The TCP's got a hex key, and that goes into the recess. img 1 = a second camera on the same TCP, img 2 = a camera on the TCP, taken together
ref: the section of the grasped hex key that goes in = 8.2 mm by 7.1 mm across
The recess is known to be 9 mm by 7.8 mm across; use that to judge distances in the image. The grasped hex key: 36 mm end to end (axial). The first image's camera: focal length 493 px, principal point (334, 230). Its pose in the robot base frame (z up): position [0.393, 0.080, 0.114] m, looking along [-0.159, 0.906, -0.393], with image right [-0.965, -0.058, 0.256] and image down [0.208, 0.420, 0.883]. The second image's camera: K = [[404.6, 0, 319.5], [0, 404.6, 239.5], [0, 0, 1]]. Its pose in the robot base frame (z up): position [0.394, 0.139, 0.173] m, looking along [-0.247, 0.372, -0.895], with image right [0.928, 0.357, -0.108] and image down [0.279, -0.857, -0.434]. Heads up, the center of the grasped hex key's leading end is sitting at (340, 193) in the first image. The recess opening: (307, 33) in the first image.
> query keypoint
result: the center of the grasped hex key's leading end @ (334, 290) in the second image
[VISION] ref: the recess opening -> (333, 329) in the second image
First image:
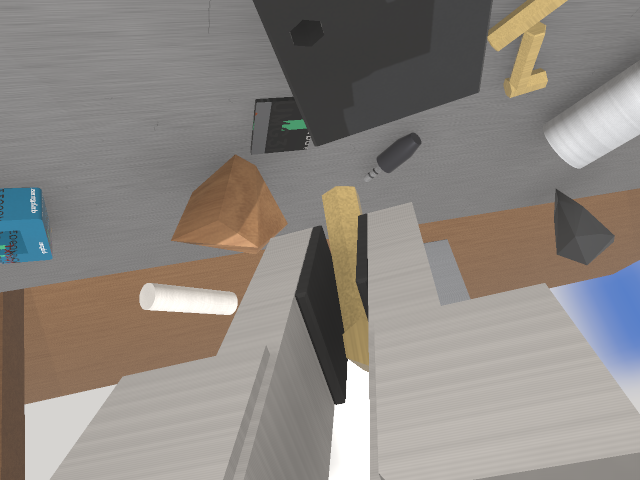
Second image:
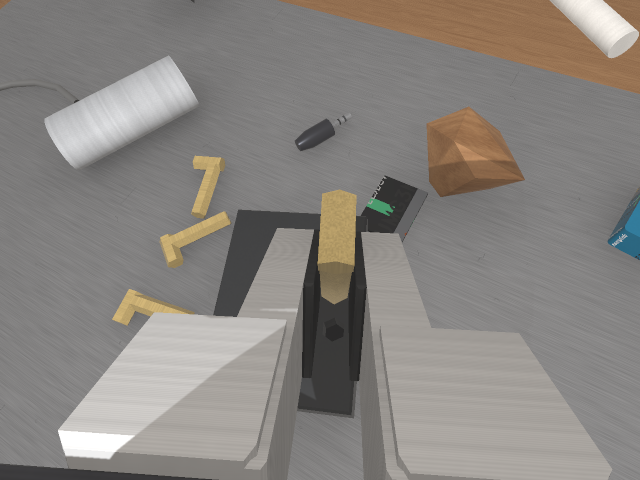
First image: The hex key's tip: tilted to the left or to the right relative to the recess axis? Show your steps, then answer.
Tip at (340, 193)
30 mm back along its center line: (366, 333)
If it were straight, that would be at (382, 331)
The difference has a component of 15.5 px to the left
At about 5.43 px/mm, that's 15.5 / 5.43 = 2.9 mm
Its tail end leans asin(2.9 / 30) = 6° that way, so its tip points to the right
So: right
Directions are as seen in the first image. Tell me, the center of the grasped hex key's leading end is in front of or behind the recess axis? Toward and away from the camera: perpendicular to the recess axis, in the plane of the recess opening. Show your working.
The first image: tip at (340, 193), recess at (307, 33)
The second image: tip at (334, 290), recess at (333, 329)
Let g be the gap along the axis, d the offset away from the first image's camera, and s the offset to the right in the first image
s ≈ -3.7 mm
In the first image it looks 31.6 mm out along the axis: 0.71 g + 0.7 d + 0.01 s = 31.6
In the second image it looks 9.9 mm out along the axis: 0.24 g + 0.88 d + 0.42 s = 9.9
Solving: g = 43.4 mm, d = 1.2 mm
So: behind
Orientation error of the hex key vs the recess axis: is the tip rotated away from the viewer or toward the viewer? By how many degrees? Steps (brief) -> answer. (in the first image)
If it were straight, the hex key would be seen about 63° from end-on
It's seen about 60° from end-on
Its tail end leans 63 - 60 = 3° toward the viewer, so its tip points away from the viewer
So: 3° away
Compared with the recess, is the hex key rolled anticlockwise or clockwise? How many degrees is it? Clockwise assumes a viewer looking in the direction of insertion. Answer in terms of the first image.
3° anticlockwise
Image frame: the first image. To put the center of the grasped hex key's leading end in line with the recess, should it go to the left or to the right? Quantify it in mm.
3.7 mm right
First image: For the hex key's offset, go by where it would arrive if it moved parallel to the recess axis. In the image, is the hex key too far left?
Yes
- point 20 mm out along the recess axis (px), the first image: (327, 97)
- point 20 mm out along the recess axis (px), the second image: (328, 315)
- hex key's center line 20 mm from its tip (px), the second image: (335, 267)
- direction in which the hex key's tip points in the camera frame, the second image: [0.02, 0.37, 0.93]
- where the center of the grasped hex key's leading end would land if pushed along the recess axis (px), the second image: (343, 327)
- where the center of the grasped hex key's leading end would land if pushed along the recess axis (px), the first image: (293, 41)
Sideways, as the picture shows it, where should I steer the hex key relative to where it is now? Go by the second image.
Further left
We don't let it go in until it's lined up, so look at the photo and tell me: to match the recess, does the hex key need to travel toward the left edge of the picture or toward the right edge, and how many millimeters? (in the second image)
Toward the left edge, 3.8 mm
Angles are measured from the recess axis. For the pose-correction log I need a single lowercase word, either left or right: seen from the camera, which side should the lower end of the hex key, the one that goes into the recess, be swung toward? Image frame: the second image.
right
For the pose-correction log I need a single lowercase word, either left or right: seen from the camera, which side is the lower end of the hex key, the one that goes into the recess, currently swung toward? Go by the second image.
left
